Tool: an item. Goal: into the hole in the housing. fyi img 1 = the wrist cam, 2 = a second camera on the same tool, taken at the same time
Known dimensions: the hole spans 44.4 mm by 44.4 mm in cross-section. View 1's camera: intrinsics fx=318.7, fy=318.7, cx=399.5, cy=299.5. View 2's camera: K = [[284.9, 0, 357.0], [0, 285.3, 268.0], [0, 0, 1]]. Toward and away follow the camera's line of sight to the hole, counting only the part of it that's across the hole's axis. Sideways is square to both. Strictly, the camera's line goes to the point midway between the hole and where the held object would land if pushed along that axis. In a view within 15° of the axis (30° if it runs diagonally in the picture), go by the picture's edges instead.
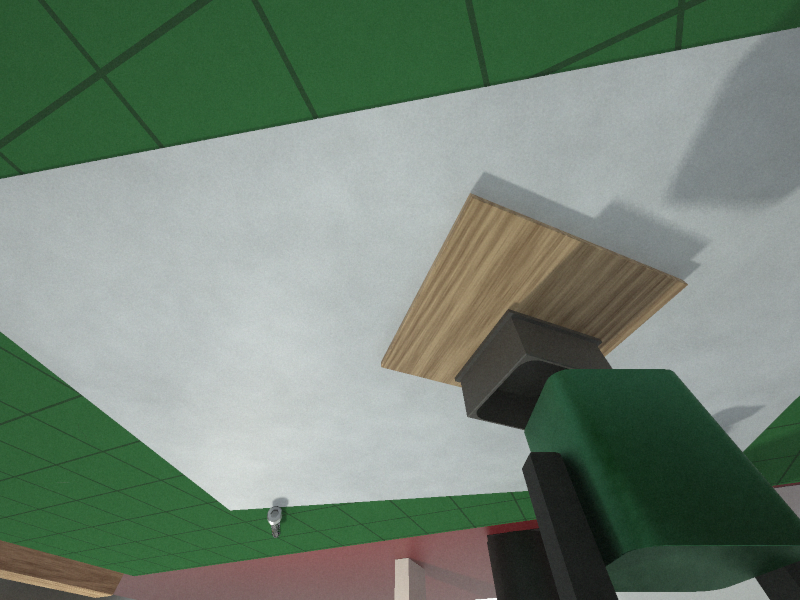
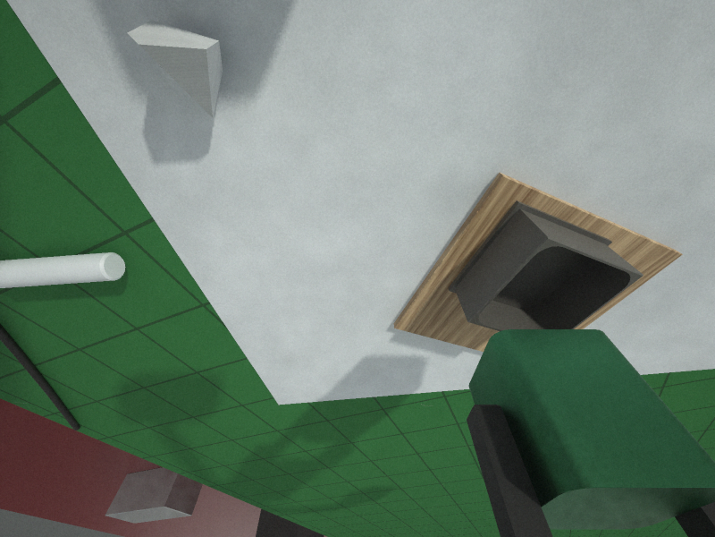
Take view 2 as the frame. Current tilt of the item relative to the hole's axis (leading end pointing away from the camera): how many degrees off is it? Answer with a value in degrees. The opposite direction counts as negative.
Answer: 0
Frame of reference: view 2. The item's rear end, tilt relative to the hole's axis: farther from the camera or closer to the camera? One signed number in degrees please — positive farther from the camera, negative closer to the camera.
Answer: 0
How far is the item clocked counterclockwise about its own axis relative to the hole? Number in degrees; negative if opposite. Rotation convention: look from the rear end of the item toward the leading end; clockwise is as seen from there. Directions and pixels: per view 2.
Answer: 21
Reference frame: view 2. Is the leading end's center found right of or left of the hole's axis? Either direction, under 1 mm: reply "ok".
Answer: left
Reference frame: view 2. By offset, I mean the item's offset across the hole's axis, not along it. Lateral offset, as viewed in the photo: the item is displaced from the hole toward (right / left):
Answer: Left
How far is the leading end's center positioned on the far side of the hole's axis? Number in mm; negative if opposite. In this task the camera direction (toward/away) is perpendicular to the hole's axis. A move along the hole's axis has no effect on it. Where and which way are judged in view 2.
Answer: 10
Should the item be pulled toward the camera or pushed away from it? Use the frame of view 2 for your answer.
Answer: pulled
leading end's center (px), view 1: [592, 407]
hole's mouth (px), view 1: [539, 400]
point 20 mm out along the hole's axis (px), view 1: [557, 444]
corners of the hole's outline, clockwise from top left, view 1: [527, 356], [616, 382], [549, 435], [470, 416]
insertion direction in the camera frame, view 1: [0.00, -0.62, 0.79]
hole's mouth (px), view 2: [550, 300]
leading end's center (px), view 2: [530, 363]
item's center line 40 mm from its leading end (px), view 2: [595, 482]
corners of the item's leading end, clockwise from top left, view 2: [493, 329], [611, 329], [559, 391], [465, 391]
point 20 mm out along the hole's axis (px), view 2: [580, 340]
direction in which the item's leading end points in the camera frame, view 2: [0.00, -0.62, 0.79]
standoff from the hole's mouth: 16 mm
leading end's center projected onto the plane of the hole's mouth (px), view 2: [513, 332]
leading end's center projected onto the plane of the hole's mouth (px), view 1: [573, 371]
